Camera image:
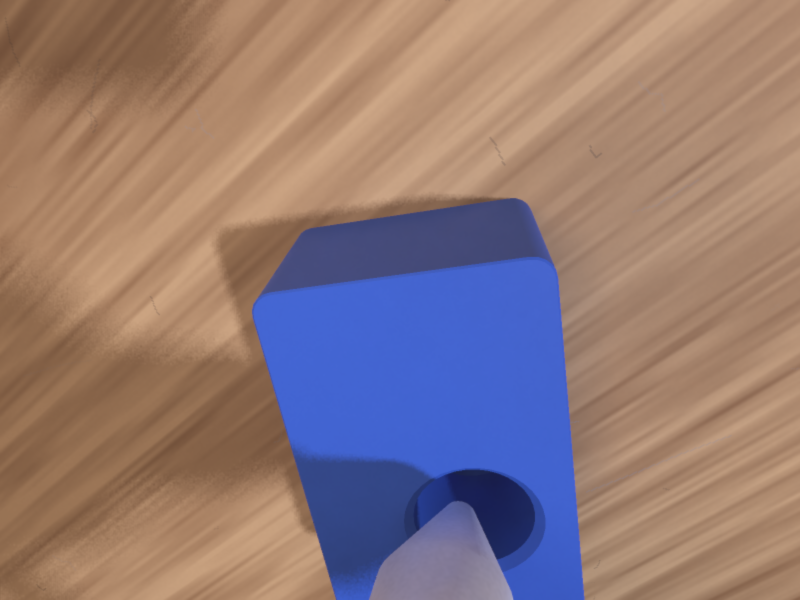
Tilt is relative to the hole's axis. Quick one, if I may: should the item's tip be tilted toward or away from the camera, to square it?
Toward
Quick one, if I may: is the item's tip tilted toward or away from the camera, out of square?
Away
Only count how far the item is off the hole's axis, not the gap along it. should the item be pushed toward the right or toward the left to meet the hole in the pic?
toward the right
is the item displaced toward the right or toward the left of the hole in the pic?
toward the left
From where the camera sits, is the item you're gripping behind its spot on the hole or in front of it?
In front
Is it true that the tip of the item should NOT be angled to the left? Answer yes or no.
no
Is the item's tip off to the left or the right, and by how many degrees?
The right, 8°
